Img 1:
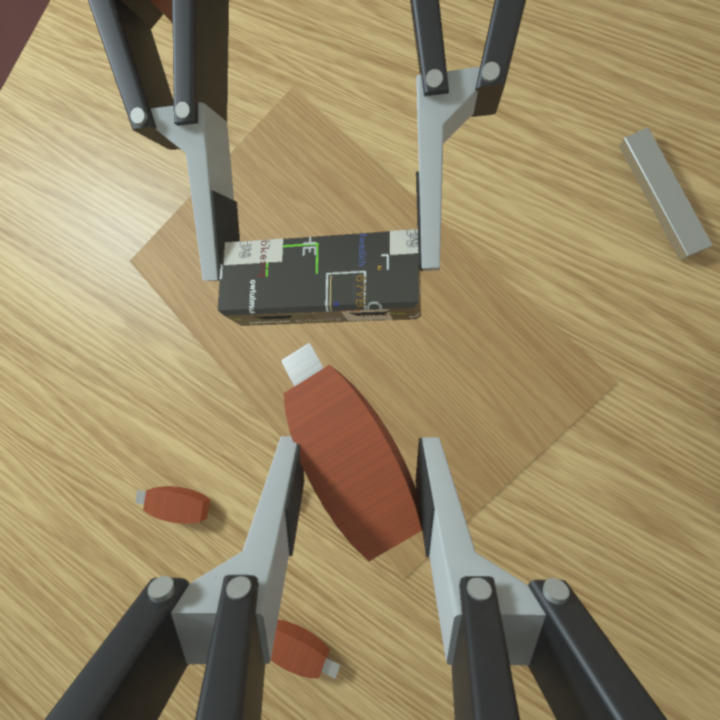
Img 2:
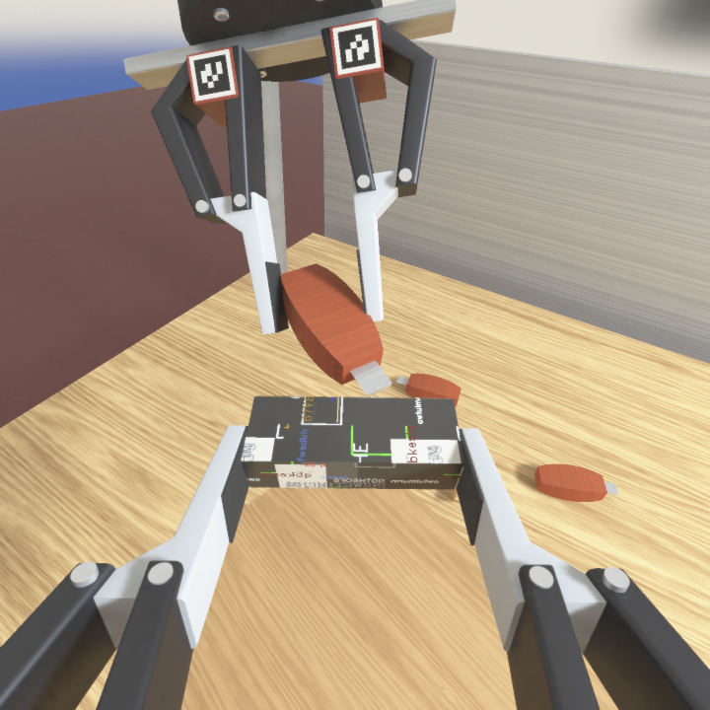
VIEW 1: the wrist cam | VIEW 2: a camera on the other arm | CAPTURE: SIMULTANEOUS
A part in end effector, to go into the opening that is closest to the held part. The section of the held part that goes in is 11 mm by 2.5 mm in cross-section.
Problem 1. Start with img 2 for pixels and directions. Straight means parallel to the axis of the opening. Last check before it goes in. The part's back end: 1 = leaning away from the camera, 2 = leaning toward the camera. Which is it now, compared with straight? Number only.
2
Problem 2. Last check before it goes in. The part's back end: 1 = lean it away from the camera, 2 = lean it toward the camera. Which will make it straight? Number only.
1
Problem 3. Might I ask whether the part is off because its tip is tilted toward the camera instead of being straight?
No
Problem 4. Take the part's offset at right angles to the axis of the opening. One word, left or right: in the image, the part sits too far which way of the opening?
left
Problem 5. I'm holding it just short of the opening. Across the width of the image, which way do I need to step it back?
To the right.
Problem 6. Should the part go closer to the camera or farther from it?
Closer
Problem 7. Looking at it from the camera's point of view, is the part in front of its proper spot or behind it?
behind
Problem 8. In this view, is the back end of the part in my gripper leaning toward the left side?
Yes
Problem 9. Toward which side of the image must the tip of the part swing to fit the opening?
Left
